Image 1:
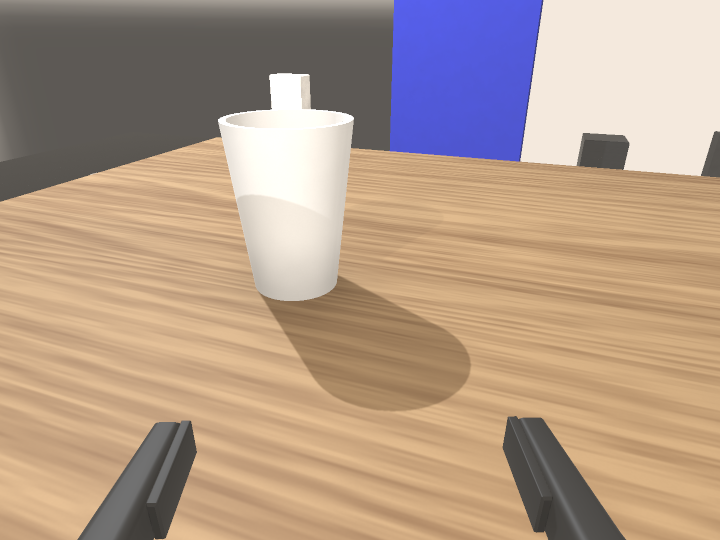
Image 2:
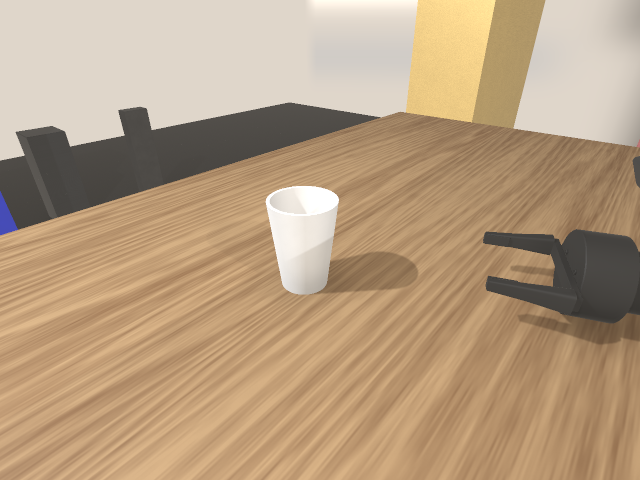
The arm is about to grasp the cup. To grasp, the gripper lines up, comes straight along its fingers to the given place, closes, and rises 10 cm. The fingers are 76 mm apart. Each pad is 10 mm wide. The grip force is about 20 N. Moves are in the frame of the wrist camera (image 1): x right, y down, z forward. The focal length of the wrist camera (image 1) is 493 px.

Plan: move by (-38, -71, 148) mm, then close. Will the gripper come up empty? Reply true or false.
false

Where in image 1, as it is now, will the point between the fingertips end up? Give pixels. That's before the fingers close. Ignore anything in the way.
(286, 212)

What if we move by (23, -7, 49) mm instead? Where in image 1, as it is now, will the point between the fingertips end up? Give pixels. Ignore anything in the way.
(420, 366)

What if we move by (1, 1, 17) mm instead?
(356, 417)

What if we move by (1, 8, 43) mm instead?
(354, 413)

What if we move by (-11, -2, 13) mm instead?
(312, 411)

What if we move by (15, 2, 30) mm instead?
(402, 408)

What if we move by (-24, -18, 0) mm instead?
(251, 360)
